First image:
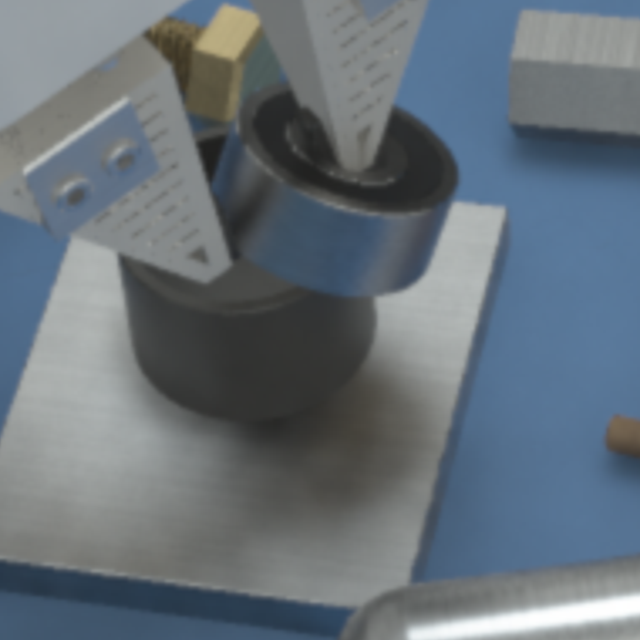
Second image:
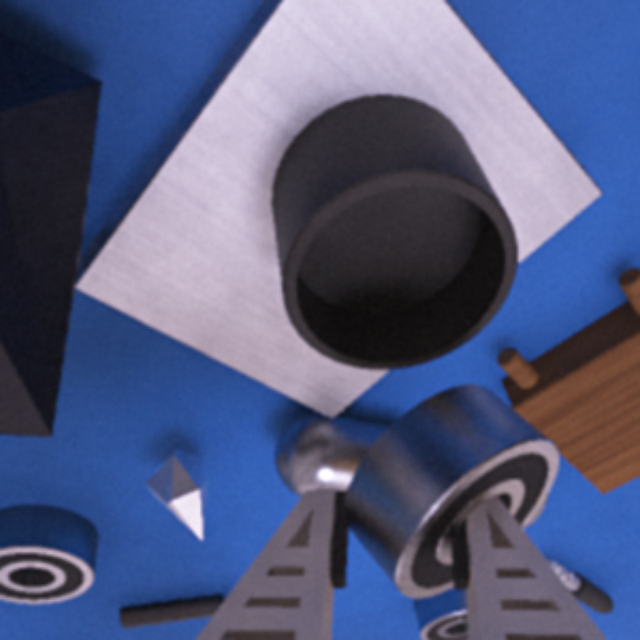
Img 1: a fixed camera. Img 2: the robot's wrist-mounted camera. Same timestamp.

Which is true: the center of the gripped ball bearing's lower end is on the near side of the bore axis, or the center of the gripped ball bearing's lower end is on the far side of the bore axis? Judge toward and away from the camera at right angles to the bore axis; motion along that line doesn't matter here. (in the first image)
near side

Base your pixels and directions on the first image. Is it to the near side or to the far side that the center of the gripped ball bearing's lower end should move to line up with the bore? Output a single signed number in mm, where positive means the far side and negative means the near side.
21

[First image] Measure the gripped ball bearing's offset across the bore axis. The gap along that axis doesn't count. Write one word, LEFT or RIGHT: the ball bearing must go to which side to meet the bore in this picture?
LEFT

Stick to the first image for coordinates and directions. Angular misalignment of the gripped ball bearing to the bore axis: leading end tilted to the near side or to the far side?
near side

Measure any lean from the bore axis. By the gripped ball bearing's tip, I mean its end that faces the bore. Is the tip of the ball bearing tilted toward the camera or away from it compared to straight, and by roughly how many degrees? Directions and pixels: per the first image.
Toward the camera, 14°

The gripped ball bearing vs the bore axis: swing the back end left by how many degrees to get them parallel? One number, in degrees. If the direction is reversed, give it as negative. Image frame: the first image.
22

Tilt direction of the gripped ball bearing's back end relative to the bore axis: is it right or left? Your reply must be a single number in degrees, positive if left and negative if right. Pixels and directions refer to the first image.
-22
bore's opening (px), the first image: (239, 215)
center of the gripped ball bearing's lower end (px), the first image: (320, 227)
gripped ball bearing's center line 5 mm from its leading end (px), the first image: (330, 199)
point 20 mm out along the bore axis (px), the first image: (227, 126)
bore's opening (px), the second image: (402, 285)
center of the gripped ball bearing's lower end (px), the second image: (425, 465)
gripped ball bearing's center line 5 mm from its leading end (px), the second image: (443, 484)
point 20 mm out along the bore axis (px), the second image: (429, 371)
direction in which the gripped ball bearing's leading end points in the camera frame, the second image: [-0.57, -0.60, 0.56]
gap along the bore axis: 19 mm
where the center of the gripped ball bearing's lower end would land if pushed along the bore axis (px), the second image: (403, 387)
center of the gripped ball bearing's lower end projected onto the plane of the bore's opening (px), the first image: (329, 310)
